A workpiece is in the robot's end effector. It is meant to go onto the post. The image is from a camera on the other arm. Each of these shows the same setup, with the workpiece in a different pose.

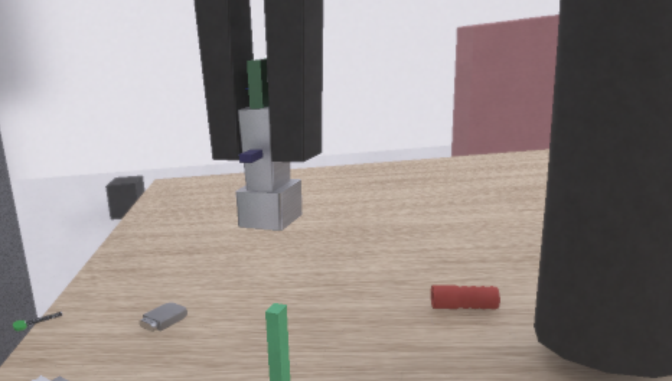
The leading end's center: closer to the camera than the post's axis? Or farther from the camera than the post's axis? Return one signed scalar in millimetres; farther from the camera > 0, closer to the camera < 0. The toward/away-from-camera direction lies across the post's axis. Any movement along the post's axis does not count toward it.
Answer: -0.2
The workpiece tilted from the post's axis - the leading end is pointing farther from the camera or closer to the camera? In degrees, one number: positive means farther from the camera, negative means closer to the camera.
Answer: 0
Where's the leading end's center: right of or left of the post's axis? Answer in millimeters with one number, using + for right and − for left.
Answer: -0.1

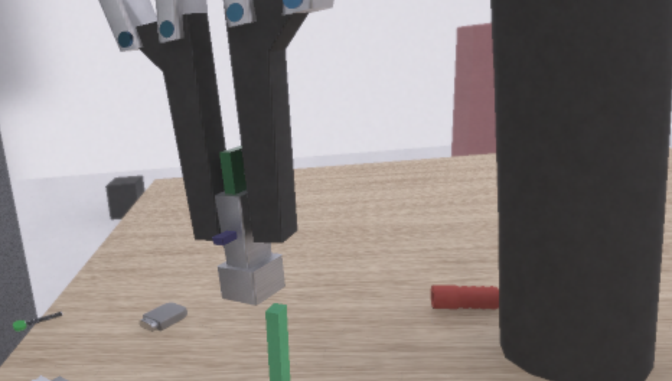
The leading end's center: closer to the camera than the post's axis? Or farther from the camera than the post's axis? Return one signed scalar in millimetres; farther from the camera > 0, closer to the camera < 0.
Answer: 3.2
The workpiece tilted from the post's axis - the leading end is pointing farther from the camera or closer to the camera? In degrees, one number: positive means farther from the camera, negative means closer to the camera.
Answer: -2
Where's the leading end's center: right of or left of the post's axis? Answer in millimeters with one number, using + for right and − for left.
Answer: -6.5

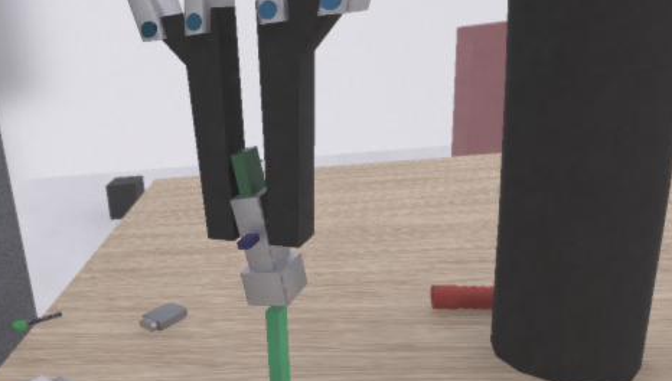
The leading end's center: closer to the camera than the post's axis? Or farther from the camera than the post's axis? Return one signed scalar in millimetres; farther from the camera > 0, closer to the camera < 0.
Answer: 0.9
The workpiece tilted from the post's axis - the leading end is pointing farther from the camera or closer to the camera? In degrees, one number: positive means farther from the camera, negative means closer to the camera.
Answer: -2
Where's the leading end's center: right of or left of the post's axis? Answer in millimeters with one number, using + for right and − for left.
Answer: 0.9

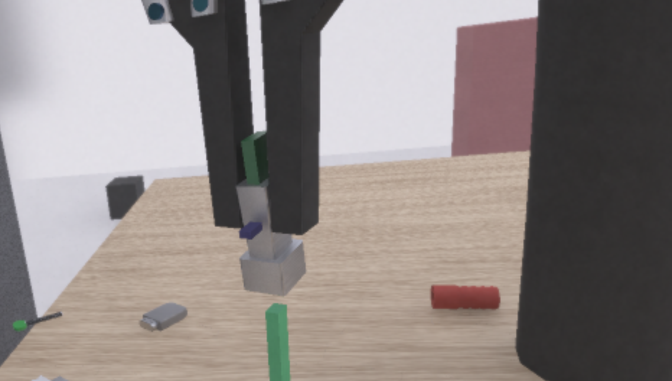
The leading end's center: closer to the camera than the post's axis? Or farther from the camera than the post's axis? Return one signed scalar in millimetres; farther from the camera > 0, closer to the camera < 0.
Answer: 1.4
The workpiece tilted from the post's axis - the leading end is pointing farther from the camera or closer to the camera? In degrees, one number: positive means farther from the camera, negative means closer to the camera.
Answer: 5
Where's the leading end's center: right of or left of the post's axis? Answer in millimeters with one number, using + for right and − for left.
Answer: 0.3

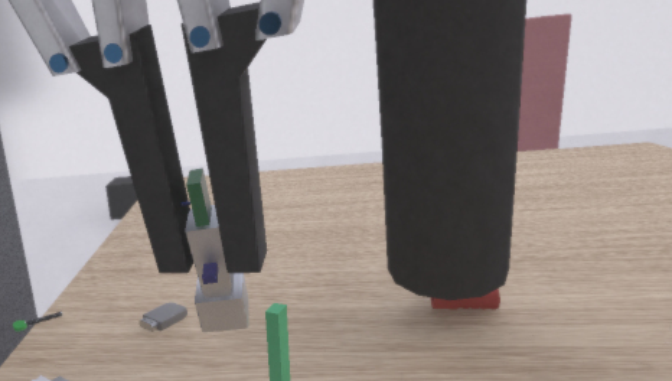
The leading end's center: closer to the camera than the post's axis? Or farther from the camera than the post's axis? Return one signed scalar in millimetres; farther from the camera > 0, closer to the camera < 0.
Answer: -6.8
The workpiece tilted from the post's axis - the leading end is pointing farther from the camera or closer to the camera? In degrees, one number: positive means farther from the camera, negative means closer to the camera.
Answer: 10
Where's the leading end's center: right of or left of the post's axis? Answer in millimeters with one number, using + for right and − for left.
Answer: -15.2

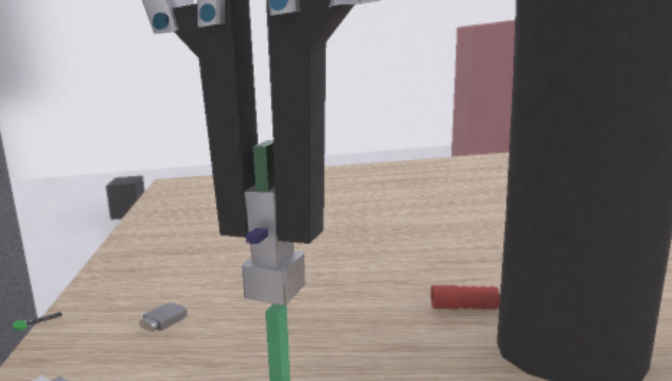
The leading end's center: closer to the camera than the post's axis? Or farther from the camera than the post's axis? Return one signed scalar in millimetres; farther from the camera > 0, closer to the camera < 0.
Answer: 0.0
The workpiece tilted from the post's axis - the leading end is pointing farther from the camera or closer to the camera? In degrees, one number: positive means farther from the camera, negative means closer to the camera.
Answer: 0
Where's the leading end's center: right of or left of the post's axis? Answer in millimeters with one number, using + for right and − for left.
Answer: 0.0

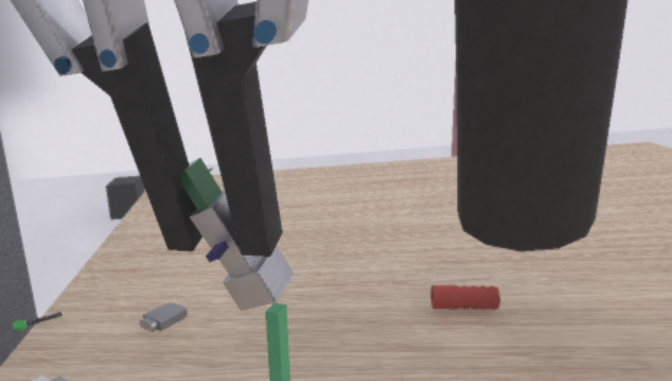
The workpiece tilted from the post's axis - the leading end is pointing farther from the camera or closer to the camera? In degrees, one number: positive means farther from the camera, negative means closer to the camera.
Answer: 0
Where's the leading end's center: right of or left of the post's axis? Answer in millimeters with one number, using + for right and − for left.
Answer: -2.3

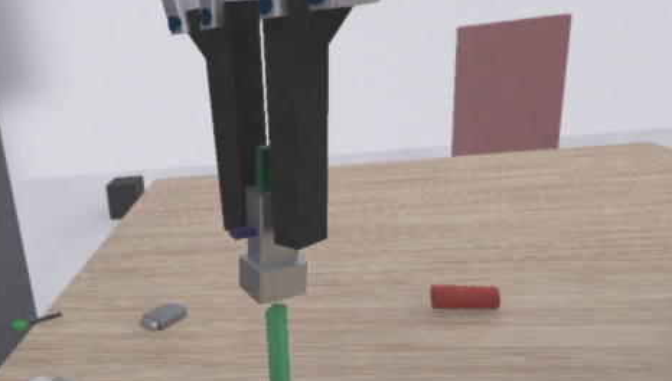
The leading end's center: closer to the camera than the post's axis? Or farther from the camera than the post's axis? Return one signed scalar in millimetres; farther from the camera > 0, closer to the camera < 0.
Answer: 2.4
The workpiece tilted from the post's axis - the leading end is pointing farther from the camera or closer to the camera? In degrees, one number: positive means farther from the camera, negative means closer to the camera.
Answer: 4
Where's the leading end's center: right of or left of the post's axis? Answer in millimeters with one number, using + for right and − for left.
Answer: -0.9
